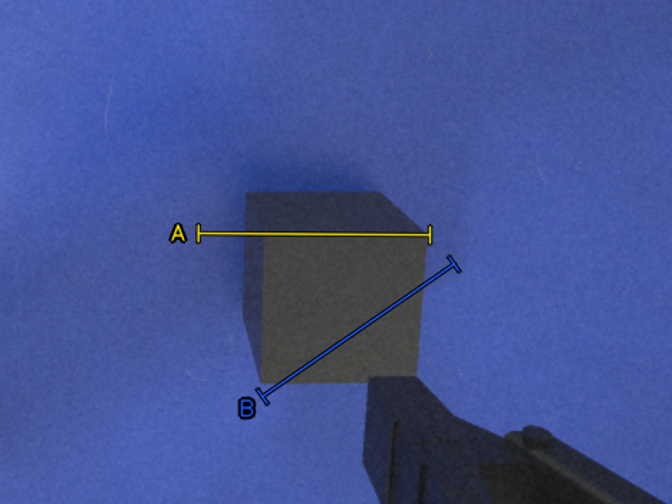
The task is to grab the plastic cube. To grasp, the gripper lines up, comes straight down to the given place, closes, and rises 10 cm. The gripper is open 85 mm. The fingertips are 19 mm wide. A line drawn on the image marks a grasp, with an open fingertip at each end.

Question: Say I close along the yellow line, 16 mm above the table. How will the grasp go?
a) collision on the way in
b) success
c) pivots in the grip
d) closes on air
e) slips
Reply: b
